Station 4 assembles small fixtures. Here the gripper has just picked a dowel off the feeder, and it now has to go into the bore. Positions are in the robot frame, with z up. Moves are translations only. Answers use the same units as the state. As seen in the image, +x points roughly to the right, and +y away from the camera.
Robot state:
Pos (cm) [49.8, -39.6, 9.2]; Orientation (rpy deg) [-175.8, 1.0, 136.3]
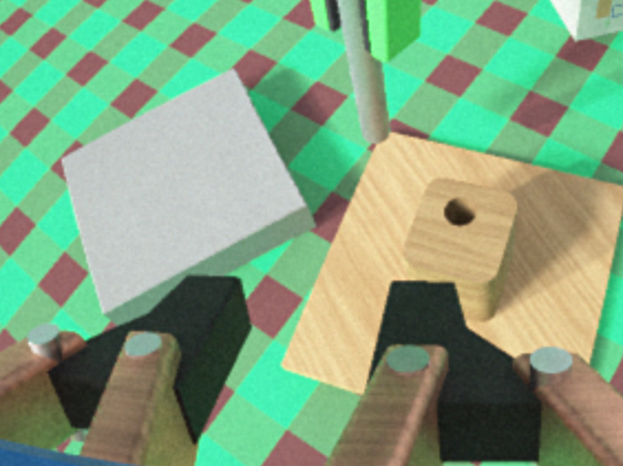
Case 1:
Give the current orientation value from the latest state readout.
[-175.8, 1.0, 136.3]

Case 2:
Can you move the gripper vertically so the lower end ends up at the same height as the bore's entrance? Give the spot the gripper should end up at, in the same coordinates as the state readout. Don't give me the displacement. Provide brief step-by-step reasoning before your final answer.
Now at [49.8, -39.6, 9.2]
Move by [0.0, 0.0, -0.2]
x: 49.8 + 0.0 = 49.8
y: -39.6 + 0.0 = -39.6
z: 9.2 - 0.2 = 9.0
=> [49.8, -39.6, 9.0]

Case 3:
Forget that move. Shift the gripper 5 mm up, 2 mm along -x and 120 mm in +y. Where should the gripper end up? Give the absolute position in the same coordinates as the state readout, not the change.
[49.6, -27.6, 9.7]
